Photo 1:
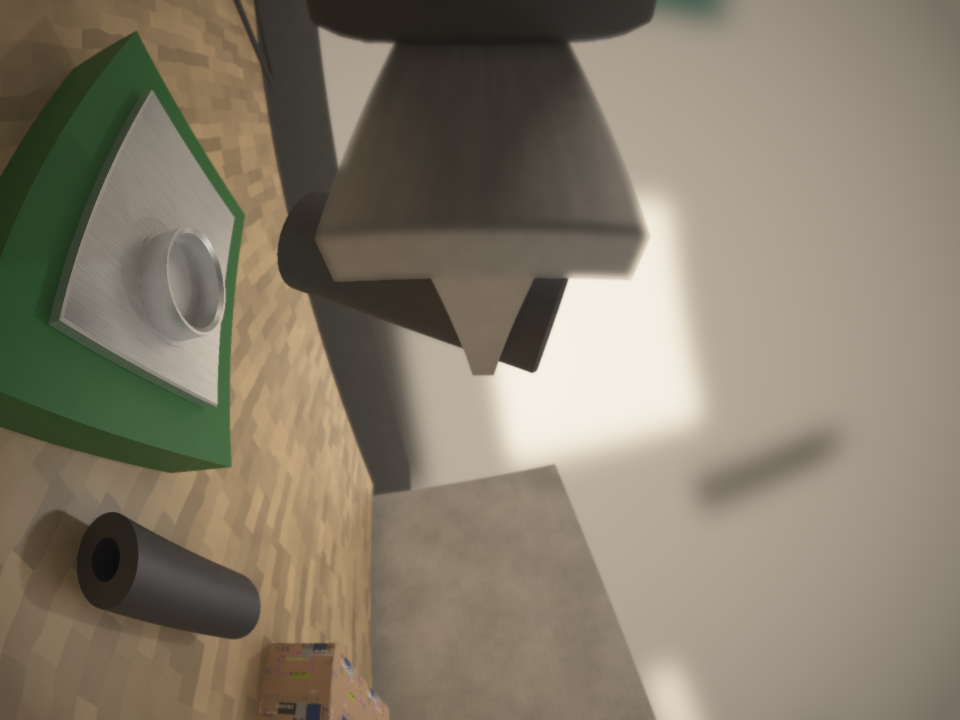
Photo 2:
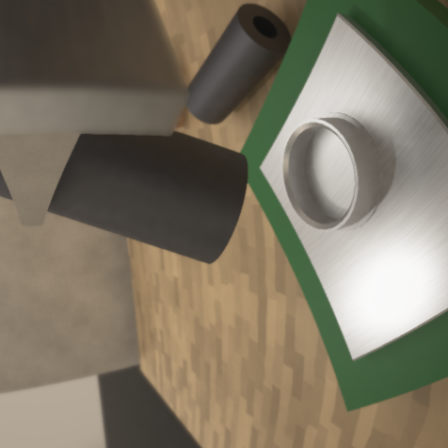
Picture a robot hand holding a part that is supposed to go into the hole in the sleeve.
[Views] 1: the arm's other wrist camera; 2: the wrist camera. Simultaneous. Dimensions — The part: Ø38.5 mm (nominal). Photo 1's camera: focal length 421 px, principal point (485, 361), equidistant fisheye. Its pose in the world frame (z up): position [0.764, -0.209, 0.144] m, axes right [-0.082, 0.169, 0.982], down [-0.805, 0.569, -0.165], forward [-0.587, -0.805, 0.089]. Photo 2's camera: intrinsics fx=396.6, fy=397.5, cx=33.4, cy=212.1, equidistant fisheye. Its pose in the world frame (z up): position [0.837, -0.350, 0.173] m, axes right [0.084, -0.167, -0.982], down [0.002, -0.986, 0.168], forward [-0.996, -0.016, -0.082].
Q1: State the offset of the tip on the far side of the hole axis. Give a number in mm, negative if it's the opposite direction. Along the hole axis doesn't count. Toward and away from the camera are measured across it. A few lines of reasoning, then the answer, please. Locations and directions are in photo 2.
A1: Photo 2: tip at (224, 208), hole at (316, 176)
Photo 1: tip at (311, 240), hole at (198, 279)
Let g be the gap along the axis, d the offset away from photo 2's camera, and s the offset downward in photo 2
s ≈ 4.9 mm
In photo 2 it looks 32.9 mm out along the axis: 0.7 g + 0.72 d - 0.01 s = 32.9
In photo 1 it looks -3.8 mm across the axis (down is positive): 0.93 d - 0.37 s = -3.8
Solving: g = 49.3 mm, d = -2.1 mm
Answer: -2.1

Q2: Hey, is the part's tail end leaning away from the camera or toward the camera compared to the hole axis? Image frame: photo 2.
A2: away

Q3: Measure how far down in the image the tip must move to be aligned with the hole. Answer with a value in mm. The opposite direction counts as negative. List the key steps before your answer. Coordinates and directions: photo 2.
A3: Tip at (224, 208), hole at (316, 176)
Gap along the axis ≈ 49.6 mm
Pushed straight in, it lands at (322, 187)
Its miss has a component of 12.5 px down in the image
Scale that way ≈ 2.55 px/mm
Offset = 12.5 / 2.55 = 4.9 mm
Answer: -4.9

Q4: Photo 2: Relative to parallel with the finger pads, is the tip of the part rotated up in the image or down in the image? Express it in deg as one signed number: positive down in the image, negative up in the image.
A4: 21

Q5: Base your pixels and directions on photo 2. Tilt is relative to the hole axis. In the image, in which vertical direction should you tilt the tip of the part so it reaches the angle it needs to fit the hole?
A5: Up
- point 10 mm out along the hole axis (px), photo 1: (219, 273)
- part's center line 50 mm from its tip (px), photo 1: (429, 275)
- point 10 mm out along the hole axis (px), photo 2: (299, 179)
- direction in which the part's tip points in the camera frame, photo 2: [0.93, 0.30, -0.19]
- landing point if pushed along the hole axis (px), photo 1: (201, 268)

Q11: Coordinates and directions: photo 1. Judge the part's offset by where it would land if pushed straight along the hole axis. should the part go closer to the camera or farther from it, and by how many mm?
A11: closer to the camera, 3.8 mm

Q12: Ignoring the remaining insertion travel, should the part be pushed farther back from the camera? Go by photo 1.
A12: No.
